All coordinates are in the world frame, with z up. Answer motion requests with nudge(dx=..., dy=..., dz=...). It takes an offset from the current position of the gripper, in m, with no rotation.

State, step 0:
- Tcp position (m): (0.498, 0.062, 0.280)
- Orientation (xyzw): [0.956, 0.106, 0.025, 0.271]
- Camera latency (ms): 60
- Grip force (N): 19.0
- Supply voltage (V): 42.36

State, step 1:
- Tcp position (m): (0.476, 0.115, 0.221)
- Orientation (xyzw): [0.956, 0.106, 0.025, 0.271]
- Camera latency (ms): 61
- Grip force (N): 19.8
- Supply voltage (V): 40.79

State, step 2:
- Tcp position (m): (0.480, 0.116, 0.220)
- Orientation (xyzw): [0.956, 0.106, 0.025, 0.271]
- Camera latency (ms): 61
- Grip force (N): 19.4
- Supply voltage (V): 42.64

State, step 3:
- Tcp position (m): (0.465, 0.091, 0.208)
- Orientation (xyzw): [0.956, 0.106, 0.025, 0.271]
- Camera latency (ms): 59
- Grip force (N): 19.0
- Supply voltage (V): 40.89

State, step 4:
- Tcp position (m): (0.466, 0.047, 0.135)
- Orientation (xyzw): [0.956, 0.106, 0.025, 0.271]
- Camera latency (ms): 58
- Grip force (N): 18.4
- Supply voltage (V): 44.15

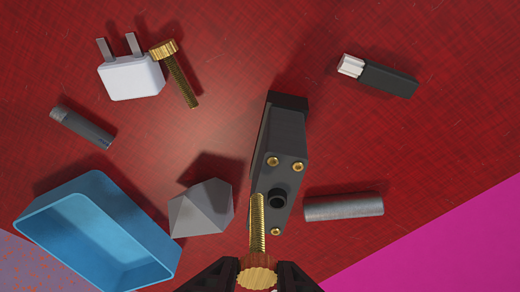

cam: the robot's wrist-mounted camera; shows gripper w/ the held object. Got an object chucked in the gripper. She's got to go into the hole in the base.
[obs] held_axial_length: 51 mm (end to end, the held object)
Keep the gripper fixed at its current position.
nudge(dx=0.000, dy=0.000, dz=0.000)

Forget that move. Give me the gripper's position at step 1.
(0.476, 0.115, 0.221)

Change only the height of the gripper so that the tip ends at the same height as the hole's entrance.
nudge(dx=0.000, dy=0.000, dz=-0.006)
